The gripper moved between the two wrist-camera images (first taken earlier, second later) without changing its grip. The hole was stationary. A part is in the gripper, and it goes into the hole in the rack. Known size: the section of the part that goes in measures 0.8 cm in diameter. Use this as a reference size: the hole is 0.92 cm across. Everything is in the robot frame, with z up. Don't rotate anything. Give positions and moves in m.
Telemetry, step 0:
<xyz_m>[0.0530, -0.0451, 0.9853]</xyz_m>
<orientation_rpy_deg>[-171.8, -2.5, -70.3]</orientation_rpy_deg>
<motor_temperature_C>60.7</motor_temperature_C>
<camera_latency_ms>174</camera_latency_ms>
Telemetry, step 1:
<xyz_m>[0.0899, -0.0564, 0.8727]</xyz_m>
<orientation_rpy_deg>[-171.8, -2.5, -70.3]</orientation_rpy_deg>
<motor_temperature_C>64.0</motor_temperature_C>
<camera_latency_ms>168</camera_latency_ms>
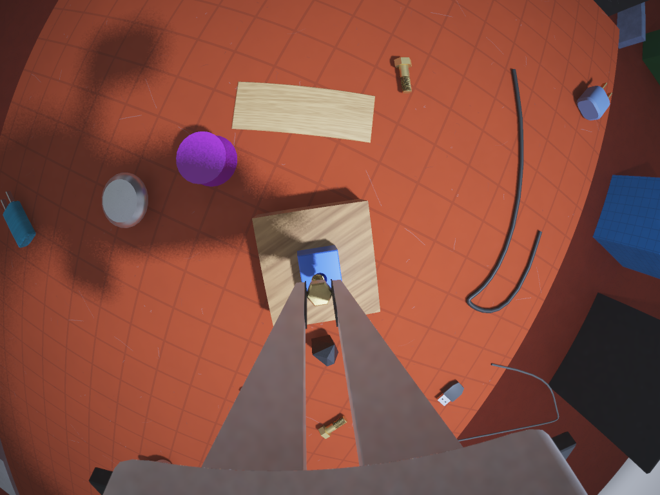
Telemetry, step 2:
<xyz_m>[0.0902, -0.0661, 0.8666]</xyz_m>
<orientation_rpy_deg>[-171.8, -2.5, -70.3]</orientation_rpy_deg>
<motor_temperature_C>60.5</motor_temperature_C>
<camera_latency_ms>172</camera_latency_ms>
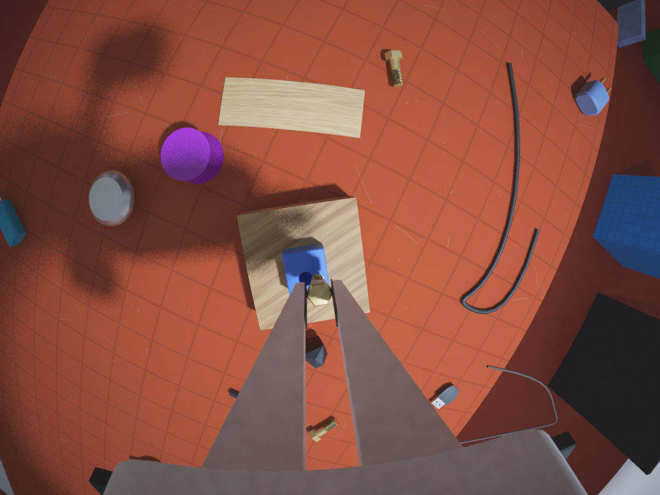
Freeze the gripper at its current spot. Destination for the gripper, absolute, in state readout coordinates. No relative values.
[0.0902, -0.0661, 0.8666]

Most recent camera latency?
172 ms
